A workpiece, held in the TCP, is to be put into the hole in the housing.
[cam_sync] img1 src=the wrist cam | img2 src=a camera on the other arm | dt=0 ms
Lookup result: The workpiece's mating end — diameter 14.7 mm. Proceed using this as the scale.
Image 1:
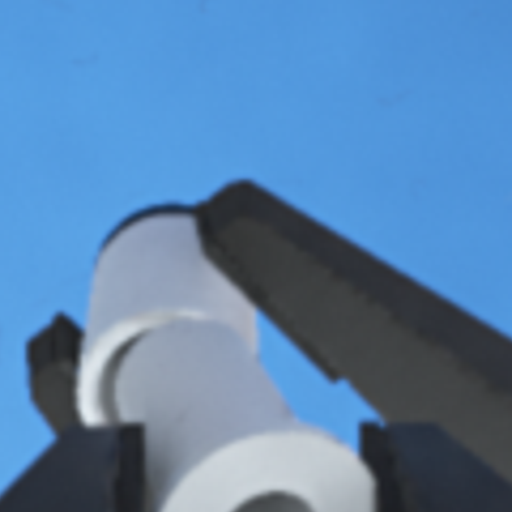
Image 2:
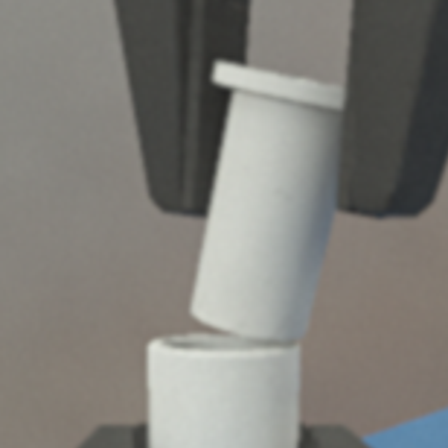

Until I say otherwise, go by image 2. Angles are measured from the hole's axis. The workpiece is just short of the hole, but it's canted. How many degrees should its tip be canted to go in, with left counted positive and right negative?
-11.3°
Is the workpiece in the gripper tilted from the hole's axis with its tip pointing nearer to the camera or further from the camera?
further
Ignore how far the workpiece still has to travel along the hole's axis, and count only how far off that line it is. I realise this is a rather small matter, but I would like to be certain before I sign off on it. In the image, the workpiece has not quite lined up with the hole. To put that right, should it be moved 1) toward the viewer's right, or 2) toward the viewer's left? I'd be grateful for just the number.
2
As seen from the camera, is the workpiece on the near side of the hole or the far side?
far
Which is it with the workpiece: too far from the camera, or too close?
Too far from the camera, 1.0 mm.
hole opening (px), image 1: (169, 395)
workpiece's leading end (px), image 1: (187, 384)
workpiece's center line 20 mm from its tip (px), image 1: (240, 484)
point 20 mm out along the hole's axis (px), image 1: (167, 497)
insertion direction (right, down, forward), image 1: [0.02, -0.51, 0.86]
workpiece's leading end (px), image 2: (248, 321)
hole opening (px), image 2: (224, 343)
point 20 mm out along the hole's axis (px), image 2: (226, 176)
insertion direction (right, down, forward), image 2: [0.00, 0.97, 0.25]
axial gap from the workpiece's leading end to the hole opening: 2.6 mm
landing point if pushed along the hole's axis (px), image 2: (247, 342)
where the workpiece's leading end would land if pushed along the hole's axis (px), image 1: (187, 372)
